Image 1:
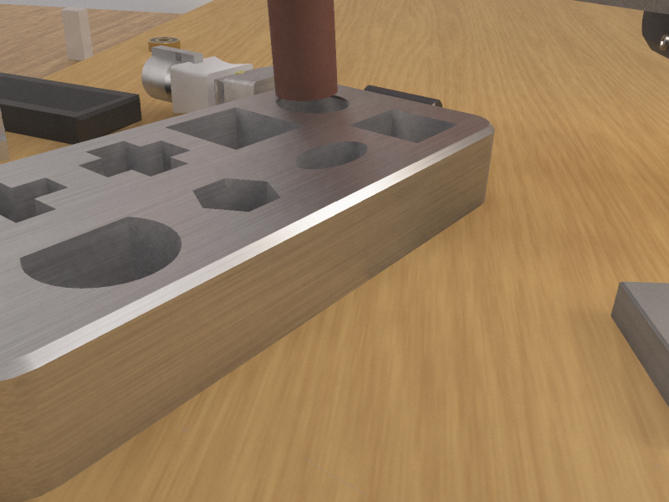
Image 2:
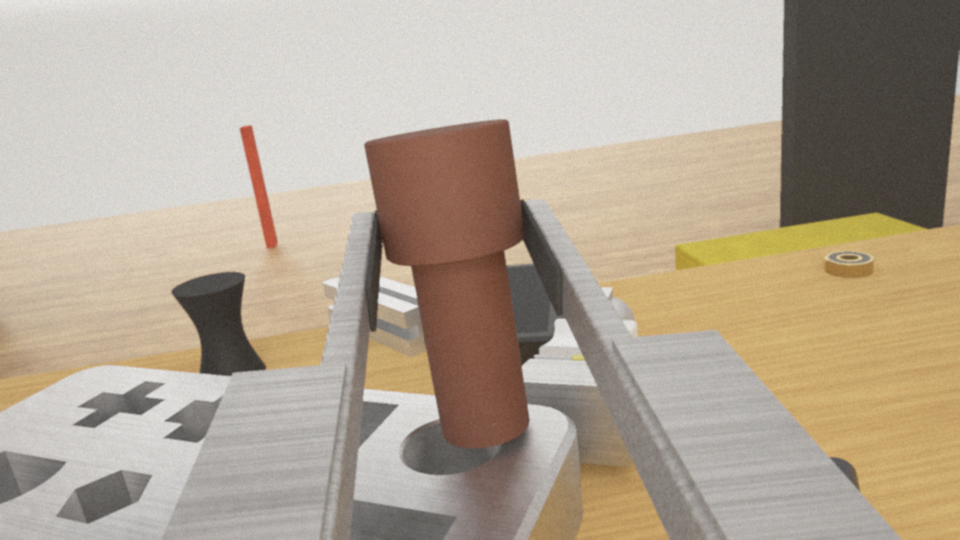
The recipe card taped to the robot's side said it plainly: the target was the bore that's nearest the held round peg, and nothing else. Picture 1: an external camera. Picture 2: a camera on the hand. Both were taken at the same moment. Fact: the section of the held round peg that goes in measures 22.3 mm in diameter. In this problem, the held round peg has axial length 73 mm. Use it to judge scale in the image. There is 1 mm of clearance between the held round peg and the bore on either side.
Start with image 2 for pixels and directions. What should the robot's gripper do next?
Swing the held round peg's back end 4 degrees closer to the camera, pivoting on its lower end. Shift the held round peg 9.2 mm left and 4.2 mm closer to the camera. Then push it straight in.
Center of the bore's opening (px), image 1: [312, 102]
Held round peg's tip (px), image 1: [306, 92]
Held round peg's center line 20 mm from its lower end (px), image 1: [302, 34]
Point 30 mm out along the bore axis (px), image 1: [314, 11]
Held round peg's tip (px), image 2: [485, 425]
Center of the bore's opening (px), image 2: [450, 443]
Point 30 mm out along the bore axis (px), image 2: [433, 331]
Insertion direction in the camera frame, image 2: [0.12, 0.94, 0.31]
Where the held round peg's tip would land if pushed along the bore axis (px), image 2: [486, 428]
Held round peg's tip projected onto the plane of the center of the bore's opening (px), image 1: [306, 94]
